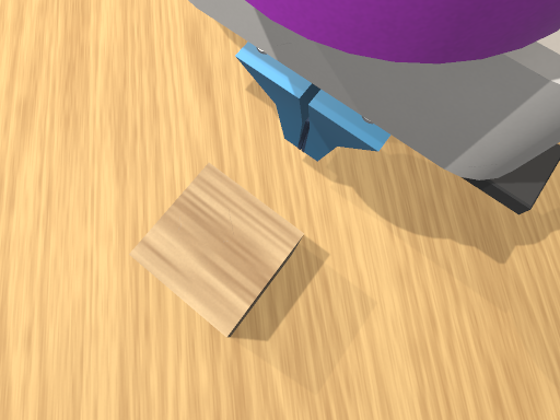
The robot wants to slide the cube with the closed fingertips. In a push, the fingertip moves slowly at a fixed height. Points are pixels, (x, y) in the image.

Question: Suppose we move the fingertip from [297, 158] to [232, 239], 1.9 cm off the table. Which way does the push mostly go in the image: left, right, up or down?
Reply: down

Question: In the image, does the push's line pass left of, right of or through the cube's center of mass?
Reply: Through it

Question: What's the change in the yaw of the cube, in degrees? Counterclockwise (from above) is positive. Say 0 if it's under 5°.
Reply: 0
